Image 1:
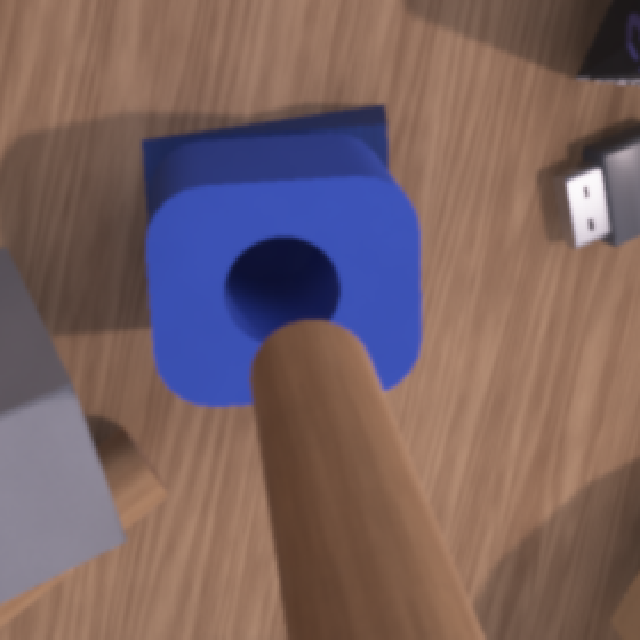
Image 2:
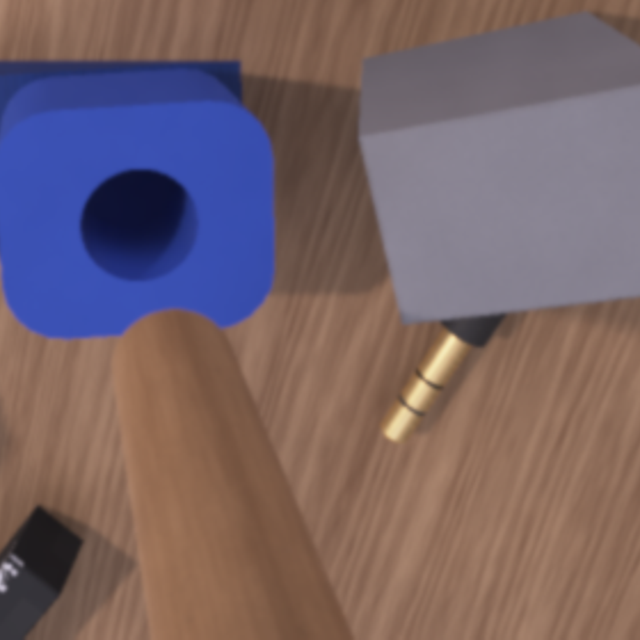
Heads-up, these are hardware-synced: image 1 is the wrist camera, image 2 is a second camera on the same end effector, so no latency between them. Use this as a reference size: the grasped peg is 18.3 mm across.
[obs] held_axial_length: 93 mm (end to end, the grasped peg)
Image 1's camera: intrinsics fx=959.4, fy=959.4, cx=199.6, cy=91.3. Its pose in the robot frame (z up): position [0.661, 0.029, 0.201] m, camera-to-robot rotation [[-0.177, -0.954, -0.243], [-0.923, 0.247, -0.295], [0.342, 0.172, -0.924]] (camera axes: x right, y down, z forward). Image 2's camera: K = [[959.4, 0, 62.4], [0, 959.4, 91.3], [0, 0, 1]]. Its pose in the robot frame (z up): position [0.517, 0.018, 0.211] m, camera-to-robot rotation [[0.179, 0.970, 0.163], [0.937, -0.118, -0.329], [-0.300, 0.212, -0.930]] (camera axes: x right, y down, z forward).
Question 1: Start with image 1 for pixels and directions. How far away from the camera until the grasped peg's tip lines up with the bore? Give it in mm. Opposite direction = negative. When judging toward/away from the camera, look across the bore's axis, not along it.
5.9
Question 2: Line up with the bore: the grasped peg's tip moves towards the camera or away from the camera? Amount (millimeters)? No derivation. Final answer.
5.9 mm away
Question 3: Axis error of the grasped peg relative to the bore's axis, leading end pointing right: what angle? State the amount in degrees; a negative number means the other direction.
0
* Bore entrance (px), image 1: (282, 291)
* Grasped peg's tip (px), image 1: (310, 376)
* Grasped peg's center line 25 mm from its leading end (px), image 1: (338, 477)
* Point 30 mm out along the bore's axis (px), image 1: (301, 365)
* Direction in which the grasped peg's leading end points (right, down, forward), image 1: [-0.02, -0.20, 0.98]
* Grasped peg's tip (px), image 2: (173, 366)
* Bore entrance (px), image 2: (139, 225)
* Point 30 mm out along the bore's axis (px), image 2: (157, 288)
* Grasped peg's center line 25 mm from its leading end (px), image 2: (200, 465)
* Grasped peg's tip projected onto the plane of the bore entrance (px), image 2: (142, 254)
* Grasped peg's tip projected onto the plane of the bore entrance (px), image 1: (279, 263)
